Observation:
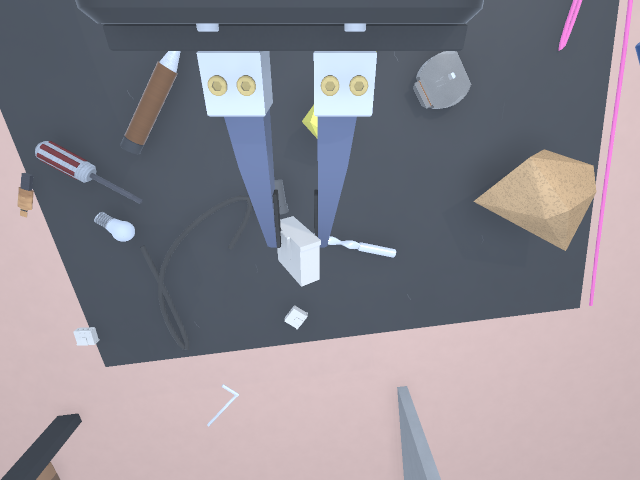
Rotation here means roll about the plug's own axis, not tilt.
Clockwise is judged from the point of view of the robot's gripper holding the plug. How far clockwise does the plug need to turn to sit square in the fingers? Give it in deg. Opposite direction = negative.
32
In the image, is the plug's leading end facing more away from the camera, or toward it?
Away
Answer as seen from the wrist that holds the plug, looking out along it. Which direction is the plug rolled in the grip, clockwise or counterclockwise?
Counterclockwise
